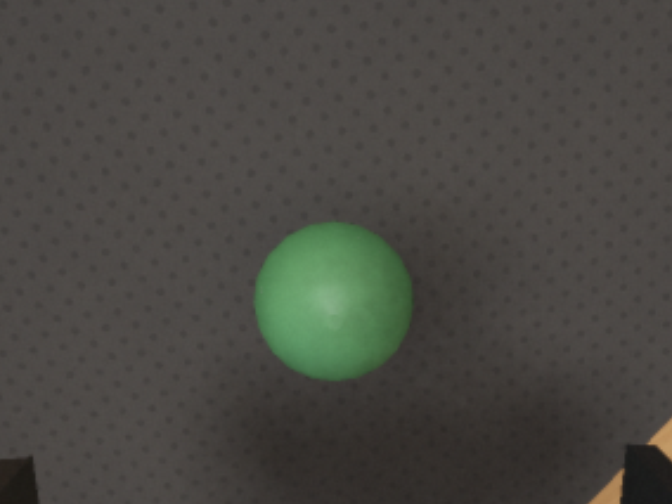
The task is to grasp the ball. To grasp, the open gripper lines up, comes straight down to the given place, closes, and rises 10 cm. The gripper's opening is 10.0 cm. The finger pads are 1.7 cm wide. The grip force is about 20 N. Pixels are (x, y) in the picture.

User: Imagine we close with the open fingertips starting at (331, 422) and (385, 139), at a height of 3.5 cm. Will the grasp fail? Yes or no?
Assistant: No
